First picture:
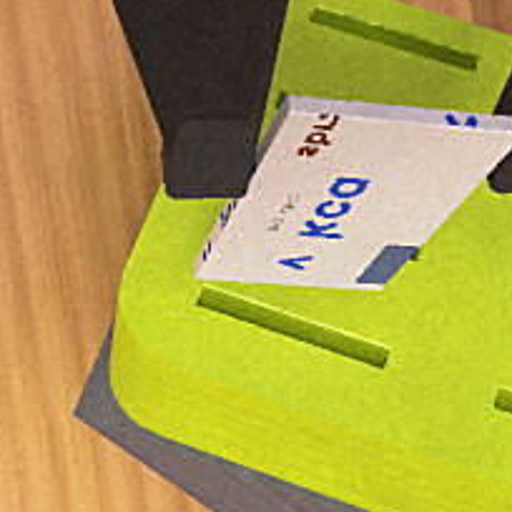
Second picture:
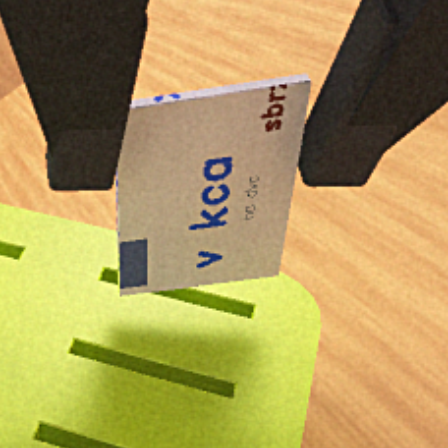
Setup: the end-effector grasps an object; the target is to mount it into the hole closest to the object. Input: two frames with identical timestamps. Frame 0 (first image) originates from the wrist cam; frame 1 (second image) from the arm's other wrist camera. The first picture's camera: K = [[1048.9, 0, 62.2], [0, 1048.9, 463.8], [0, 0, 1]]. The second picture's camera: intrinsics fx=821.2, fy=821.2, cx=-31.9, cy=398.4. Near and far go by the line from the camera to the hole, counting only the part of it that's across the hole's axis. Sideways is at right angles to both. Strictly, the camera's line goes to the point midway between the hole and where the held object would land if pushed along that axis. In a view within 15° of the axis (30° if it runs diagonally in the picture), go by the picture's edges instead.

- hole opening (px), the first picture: (293, 325)
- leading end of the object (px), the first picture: (287, 278)
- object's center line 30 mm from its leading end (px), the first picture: (398, 127)
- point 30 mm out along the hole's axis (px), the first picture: (359, 178)
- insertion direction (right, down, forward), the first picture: [-0.02, 0.38, 0.93]
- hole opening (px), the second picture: (175, 291)
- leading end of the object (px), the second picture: (197, 282)
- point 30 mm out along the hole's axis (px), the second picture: (217, 131)
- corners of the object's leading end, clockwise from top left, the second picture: (118, 288), (274, 268), (278, 276), (120, 297)
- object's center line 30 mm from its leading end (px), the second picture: (210, 106)
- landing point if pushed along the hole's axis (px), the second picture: (190, 307)
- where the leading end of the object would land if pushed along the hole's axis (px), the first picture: (277, 301)
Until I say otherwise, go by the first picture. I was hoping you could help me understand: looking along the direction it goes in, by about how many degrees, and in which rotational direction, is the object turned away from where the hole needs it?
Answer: 22.7° counterclockwise
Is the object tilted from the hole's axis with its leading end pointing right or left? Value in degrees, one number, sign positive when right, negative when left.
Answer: -8.5
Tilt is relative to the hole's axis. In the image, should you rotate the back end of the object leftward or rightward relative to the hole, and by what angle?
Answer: Leftward, 8.5°
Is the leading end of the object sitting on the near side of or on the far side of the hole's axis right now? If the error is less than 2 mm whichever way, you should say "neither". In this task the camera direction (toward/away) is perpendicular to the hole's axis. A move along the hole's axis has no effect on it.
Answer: far side
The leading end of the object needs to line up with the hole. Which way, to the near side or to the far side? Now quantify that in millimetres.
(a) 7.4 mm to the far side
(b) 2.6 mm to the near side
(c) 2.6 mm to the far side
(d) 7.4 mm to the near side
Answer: b
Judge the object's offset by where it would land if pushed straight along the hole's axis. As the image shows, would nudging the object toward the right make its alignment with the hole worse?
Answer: No
